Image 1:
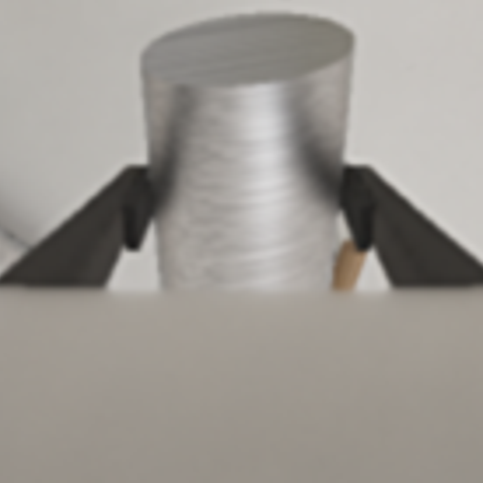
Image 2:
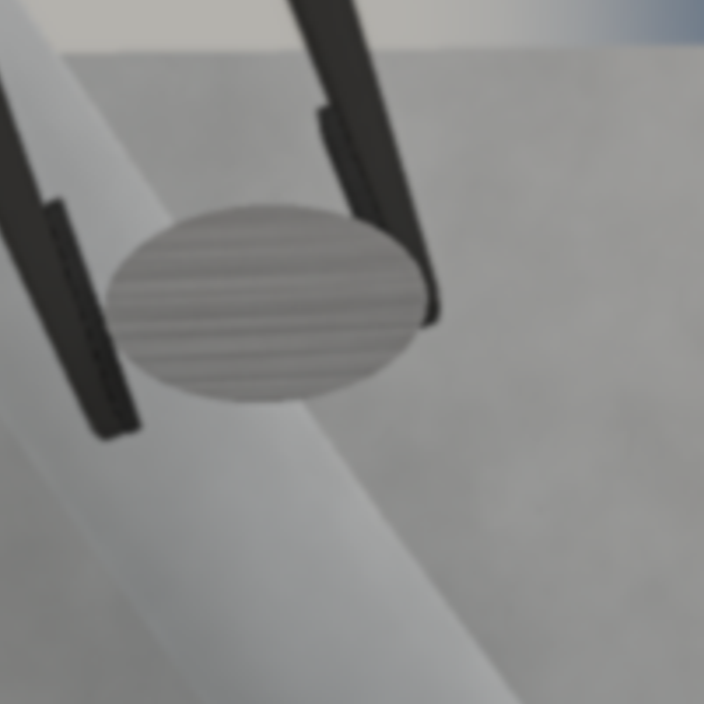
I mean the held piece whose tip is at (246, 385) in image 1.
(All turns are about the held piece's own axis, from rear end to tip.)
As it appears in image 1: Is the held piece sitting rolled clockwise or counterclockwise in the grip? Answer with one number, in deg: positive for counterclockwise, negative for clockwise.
+17
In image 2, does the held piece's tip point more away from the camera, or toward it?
toward
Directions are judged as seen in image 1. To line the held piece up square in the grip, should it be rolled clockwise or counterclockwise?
clockwise
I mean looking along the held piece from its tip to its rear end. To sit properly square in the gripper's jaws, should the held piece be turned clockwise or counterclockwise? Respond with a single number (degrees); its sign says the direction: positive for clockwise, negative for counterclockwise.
-17
